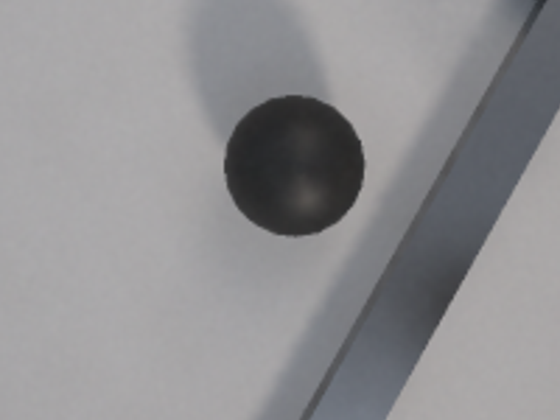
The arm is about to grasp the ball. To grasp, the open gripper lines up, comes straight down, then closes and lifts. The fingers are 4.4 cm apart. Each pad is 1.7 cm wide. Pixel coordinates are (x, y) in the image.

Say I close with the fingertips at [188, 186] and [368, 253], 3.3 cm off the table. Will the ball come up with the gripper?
No
